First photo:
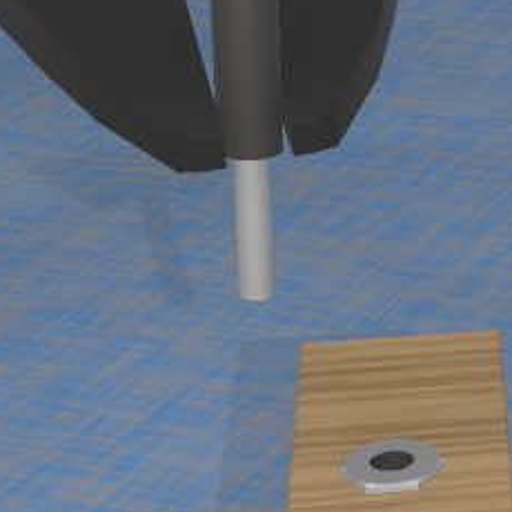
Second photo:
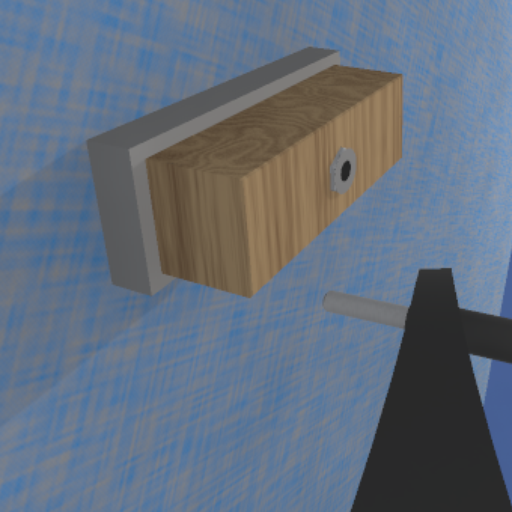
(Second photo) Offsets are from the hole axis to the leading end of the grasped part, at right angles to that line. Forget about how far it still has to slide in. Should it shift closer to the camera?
No
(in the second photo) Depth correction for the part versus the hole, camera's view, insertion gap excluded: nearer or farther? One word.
farther
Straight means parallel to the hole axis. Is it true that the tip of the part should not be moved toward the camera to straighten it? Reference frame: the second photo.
No
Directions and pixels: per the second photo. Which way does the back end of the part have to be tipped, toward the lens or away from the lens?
Away from the lens
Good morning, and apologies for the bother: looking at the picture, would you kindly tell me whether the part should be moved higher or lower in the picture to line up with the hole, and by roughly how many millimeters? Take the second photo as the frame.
Higher, by 26 mm
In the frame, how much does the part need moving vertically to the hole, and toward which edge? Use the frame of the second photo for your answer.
26 mm, toward the top edge
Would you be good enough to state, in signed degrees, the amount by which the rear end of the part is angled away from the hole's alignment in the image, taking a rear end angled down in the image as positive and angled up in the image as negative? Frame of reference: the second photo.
-3°
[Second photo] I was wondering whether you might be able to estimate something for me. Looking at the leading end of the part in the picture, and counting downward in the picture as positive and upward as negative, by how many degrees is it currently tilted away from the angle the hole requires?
+3°
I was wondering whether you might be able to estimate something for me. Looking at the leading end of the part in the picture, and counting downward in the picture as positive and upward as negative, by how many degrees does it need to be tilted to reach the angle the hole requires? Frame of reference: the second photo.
-3°
